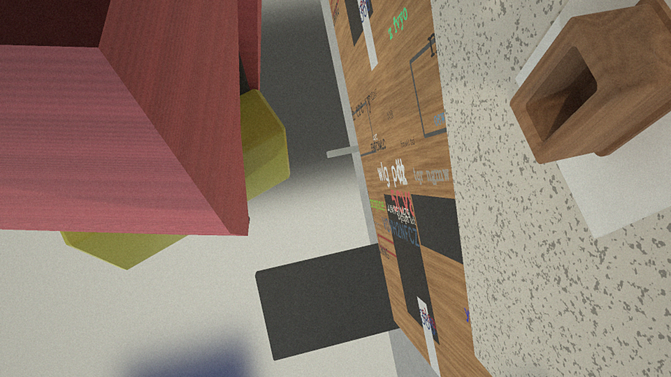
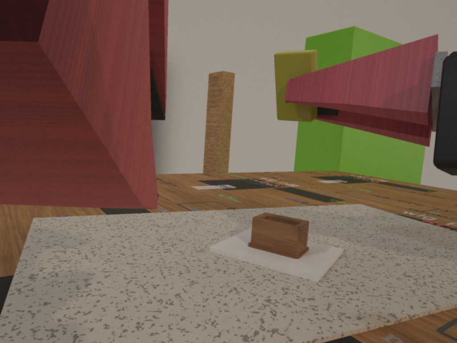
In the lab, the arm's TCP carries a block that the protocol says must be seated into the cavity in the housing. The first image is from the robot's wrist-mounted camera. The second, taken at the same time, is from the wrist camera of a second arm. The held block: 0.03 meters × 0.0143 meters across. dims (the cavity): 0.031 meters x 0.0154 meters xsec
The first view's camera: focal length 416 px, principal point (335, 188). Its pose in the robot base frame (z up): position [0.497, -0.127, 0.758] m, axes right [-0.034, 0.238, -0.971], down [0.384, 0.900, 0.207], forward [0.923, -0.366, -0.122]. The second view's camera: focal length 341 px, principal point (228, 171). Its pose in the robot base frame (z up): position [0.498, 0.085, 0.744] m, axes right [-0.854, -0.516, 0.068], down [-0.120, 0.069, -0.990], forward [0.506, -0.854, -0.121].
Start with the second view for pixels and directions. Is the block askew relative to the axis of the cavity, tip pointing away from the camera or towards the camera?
Away
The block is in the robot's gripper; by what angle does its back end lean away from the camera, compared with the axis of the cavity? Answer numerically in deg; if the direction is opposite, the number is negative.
-19
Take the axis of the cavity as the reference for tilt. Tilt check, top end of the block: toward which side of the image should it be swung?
Right
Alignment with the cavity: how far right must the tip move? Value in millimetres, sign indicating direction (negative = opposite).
-5.7
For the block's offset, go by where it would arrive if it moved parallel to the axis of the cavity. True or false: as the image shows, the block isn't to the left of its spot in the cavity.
True
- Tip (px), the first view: (276, 136)
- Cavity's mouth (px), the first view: (553, 98)
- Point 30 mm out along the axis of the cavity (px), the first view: (462, 116)
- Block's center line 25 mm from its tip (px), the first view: (192, 181)
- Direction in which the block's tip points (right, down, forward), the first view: [0.83, -0.50, 0.25]
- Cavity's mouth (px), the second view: (280, 219)
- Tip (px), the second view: (296, 118)
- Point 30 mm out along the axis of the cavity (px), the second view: (284, 184)
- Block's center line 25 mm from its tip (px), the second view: (296, 88)
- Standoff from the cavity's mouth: 85.2 mm
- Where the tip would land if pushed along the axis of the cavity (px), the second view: (287, 219)
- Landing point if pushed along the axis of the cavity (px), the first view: (558, 81)
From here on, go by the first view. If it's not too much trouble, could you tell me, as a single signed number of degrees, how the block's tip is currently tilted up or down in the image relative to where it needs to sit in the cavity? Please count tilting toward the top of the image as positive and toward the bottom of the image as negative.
+17°
